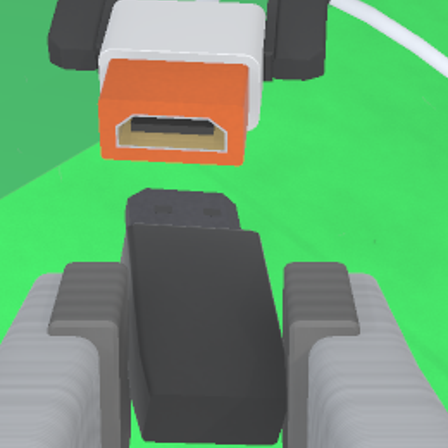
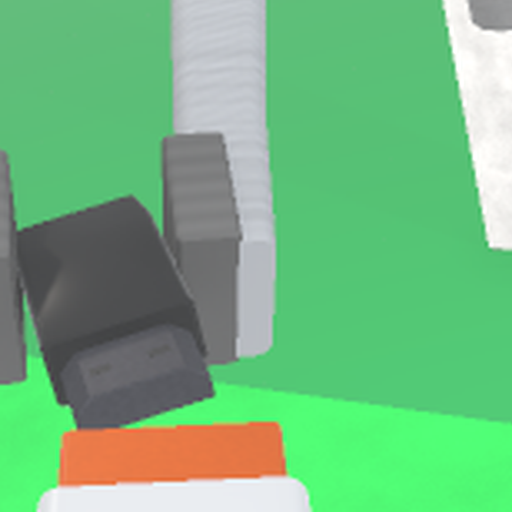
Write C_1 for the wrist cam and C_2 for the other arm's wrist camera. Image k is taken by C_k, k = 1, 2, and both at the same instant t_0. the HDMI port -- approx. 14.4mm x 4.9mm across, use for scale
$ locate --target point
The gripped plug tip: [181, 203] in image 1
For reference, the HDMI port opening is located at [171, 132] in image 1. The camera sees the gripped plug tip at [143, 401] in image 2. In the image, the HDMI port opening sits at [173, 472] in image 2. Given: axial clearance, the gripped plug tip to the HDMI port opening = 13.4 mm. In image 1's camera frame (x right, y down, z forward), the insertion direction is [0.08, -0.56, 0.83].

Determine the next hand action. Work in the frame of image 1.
Tilt the gripped plug's rear end 12 degrees left, pivoting on its tip. Turn it 10 degrees counterclockwise, as seen from its rear end. Move the gripped plug 3 mm left and 1 mm toward the camera. Then guide it straight in.
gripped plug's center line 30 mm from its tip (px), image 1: [208, 377]
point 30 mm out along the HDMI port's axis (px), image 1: [142, 283]
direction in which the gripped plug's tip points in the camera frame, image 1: [-0.12, -0.57, 0.81]
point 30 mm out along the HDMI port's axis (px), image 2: [169, 303]
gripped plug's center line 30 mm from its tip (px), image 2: [91, 262]
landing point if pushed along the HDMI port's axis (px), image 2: [143, 484]
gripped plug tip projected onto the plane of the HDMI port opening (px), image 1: [192, 140]
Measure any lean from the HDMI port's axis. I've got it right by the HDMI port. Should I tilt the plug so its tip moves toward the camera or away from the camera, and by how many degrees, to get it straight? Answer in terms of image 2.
Tip away from the camera, 2°
